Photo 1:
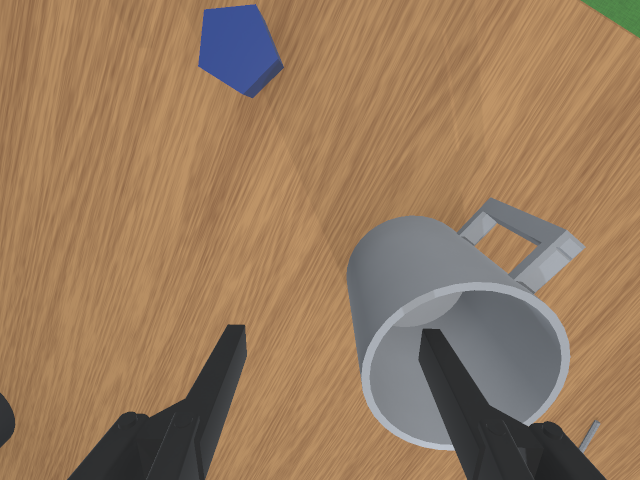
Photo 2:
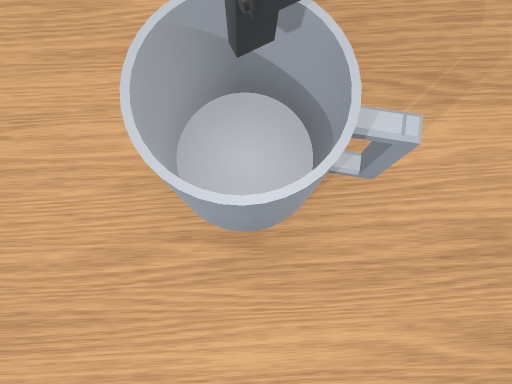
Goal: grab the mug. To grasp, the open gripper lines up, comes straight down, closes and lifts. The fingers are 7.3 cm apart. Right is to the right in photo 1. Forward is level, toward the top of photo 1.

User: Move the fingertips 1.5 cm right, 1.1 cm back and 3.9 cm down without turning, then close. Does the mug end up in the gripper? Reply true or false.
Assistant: true

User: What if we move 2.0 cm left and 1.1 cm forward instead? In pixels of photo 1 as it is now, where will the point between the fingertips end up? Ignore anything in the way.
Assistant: [284, 320]

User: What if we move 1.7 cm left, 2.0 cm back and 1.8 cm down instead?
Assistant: [296, 354]

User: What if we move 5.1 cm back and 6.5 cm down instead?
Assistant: [329, 348]

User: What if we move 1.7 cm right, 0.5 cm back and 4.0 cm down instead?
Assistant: [362, 305]

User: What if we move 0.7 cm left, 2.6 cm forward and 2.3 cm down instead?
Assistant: [317, 264]

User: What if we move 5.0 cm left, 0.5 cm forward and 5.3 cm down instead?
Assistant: [242, 276]

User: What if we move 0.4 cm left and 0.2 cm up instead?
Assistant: [323, 346]

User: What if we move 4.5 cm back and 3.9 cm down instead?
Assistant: [330, 366]
